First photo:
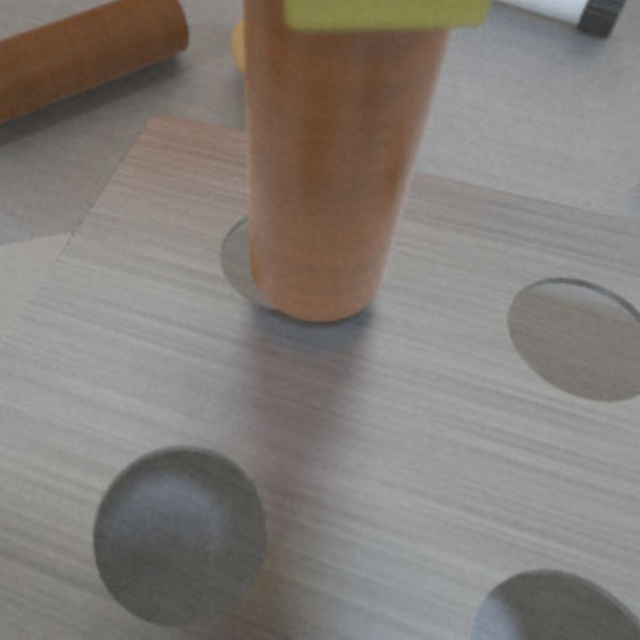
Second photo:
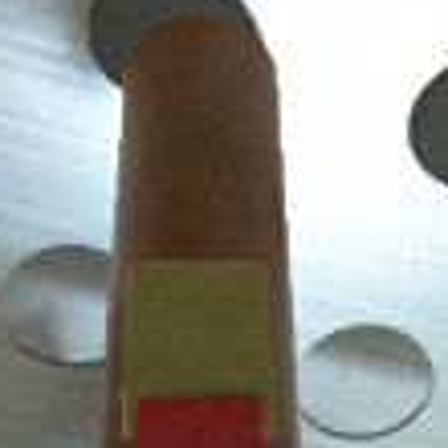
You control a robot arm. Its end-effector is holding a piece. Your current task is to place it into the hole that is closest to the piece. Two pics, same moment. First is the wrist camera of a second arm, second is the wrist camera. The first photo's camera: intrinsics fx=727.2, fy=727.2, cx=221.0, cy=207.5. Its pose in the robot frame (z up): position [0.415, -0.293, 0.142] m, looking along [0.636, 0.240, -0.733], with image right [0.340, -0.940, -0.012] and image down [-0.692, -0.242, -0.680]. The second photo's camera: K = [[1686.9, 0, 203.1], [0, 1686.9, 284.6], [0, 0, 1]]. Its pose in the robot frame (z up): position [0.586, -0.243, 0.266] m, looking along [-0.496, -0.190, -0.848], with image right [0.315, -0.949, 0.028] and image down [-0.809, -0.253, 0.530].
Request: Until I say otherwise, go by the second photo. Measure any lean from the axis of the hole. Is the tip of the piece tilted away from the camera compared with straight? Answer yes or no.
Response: no

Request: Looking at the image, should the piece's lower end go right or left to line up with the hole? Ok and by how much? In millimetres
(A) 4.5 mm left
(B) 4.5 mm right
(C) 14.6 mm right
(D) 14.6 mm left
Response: A

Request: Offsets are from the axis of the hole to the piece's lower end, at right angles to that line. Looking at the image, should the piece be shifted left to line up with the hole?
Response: Yes

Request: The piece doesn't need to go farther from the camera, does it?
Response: No, it doesn't.

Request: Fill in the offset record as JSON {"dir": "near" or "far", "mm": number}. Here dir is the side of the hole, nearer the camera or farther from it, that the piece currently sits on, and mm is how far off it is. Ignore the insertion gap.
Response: {"dir": "far", "mm": 5.7}

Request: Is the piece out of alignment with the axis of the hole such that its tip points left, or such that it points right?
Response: right

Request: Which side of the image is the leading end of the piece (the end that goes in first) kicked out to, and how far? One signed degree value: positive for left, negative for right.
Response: -2°
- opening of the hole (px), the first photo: [285, 255]
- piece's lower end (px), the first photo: [317, 260]
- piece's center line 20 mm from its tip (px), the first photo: [326, 187]
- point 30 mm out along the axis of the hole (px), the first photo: [296, 125]
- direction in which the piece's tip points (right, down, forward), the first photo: [0.05, 0.58, 0.82]
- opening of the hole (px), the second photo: [167, 31]
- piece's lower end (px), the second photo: [201, 83]
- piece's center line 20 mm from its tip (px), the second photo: [201, 165]
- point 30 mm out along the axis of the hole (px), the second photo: [170, 125]
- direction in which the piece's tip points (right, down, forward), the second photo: [0.00, -0.64, 0.77]
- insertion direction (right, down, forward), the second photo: [-0.03, -0.53, 0.85]
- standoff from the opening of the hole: 5.7 mm
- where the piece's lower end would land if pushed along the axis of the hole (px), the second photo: [200, 66]
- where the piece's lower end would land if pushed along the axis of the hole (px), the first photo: [314, 281]

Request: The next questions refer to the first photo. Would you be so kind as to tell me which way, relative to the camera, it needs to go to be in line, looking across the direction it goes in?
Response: Away from the camera

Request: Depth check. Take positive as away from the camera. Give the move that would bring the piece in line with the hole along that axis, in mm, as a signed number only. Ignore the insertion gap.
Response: +4.9
